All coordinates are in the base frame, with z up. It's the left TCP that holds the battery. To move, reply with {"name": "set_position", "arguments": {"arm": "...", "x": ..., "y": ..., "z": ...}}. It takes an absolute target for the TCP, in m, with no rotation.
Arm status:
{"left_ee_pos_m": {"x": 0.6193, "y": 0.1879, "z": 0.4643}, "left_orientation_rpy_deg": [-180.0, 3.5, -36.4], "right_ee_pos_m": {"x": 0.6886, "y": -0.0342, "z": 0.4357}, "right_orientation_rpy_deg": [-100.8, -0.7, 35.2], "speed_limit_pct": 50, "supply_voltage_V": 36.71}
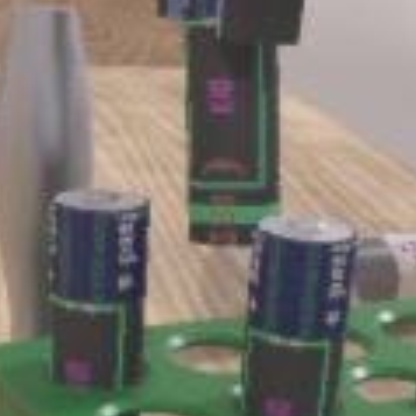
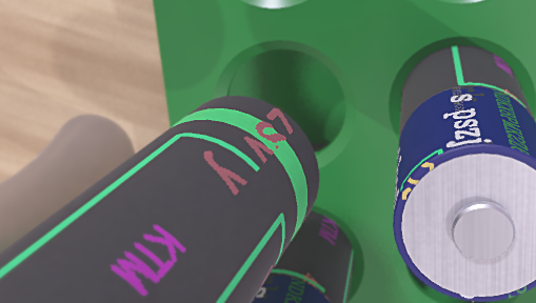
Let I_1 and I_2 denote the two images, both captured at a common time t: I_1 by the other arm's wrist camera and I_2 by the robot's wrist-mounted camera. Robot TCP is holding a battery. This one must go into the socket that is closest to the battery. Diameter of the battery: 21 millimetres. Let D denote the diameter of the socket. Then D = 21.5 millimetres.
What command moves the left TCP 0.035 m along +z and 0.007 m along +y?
{"name": "set_position", "arguments": {"arm": "left", "x": 0.6193, "y": 0.1949, "z": 0.4993}}
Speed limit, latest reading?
50%
